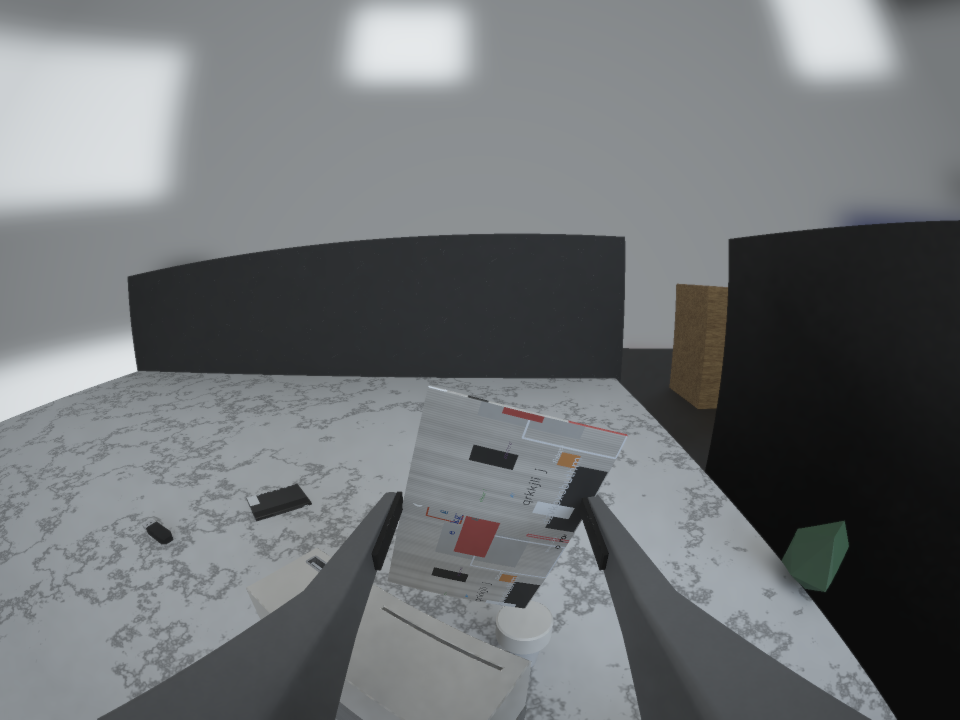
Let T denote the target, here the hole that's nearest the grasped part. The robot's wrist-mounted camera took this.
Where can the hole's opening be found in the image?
(436, 637)
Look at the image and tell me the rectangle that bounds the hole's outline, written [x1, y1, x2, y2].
[383, 607, 500, 669]
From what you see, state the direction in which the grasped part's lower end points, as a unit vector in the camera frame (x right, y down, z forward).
[-0.25, 0.89, 0.38]
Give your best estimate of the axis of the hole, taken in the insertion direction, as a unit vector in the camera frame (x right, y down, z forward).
[0.01, 0.98, 0.21]
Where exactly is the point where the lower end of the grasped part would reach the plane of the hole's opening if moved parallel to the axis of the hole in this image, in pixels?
(458, 611)
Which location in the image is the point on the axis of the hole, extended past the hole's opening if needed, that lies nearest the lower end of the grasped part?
(434, 623)
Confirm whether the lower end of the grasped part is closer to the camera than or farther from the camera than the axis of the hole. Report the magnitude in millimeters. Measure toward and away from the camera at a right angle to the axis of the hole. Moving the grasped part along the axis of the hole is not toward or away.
farther, 12.9 mm
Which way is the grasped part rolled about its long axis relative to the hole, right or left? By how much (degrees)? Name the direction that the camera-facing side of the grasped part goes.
right, 30°
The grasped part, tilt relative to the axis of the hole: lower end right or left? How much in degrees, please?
left, 14°
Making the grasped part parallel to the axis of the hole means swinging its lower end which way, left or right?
right
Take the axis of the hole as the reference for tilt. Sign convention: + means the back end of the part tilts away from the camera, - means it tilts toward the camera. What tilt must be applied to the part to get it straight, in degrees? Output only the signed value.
+13
